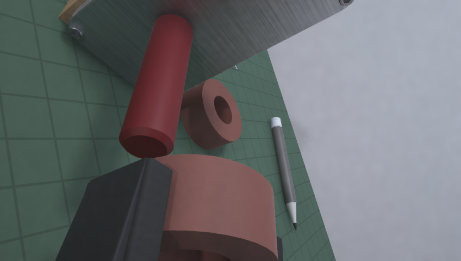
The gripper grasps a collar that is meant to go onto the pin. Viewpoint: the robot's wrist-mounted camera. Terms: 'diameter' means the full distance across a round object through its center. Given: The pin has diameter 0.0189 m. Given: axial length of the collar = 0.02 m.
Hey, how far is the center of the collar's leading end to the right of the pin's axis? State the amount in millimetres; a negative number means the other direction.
20
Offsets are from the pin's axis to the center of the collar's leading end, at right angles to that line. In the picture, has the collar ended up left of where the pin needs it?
No
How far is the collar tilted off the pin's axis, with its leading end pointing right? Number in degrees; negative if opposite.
0
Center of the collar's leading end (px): [198, 195]
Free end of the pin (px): [145, 148]
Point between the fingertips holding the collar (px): [199, 214]
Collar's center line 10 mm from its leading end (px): [195, 225]
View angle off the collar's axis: 64°
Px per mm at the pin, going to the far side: 1.6
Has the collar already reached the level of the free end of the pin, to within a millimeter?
No
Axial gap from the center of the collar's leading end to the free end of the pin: 16 mm
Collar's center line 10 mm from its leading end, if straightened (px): [195, 226]
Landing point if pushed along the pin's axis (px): [202, 153]
